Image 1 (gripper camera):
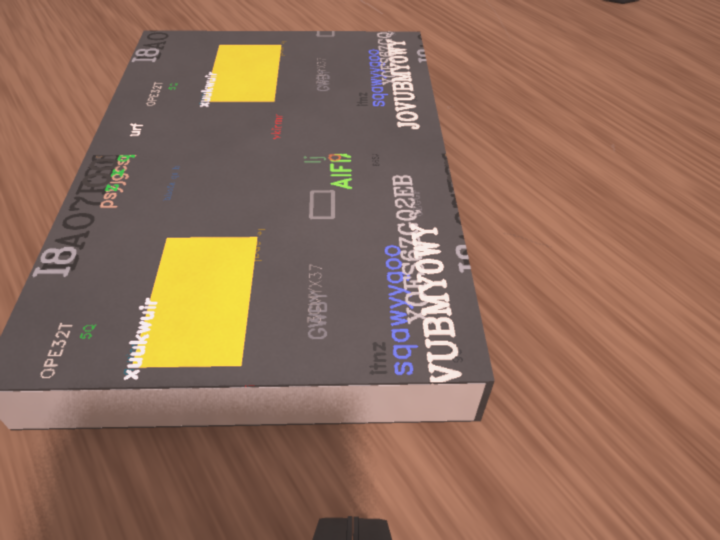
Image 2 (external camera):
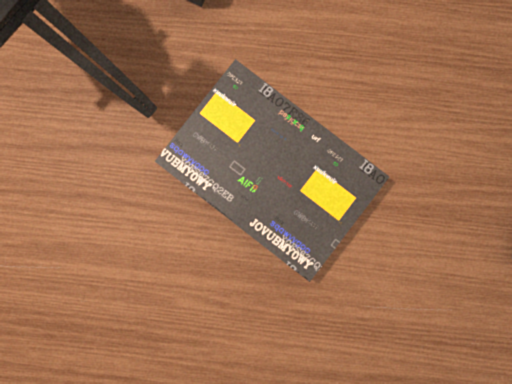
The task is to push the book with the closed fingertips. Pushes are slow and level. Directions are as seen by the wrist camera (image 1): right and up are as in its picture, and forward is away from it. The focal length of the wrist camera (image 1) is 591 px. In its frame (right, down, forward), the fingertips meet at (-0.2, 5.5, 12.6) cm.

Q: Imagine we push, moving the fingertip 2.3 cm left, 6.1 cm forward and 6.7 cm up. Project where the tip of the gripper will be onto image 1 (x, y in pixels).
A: (281, 230)

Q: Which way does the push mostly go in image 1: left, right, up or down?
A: up

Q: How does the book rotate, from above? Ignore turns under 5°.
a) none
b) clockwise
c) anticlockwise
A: a
